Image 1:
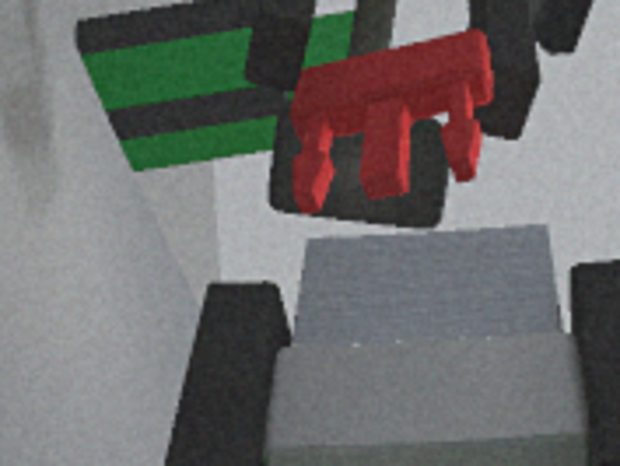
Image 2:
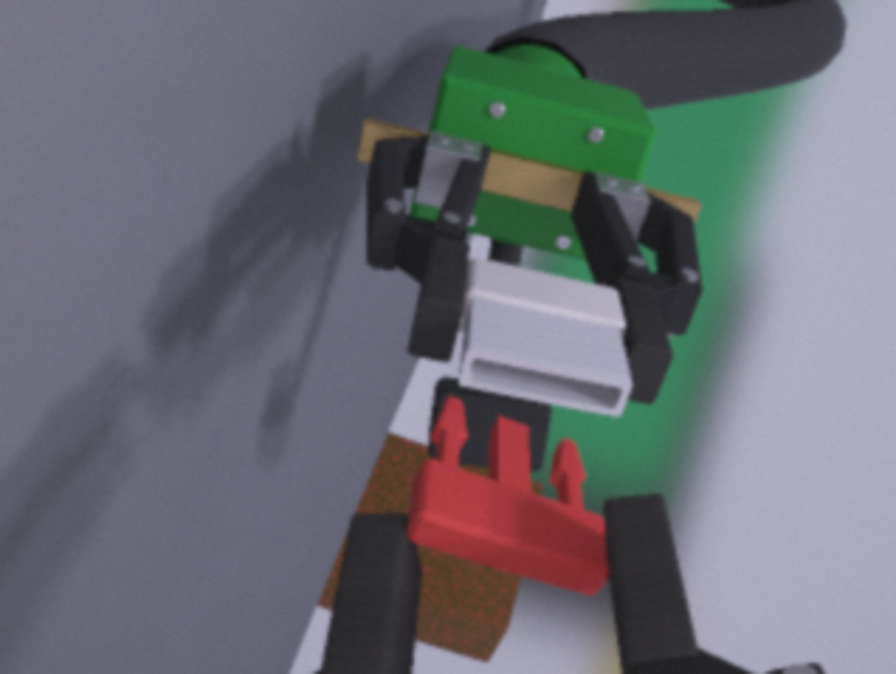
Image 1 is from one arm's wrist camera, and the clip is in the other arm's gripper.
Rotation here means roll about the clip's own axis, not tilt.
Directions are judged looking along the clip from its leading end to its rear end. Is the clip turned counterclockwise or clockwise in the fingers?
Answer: Counterclockwise

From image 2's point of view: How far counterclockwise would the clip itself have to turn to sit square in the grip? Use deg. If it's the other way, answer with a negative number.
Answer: +30

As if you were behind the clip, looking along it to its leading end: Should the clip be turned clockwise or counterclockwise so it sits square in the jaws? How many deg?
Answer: 30 degrees counterclockwise
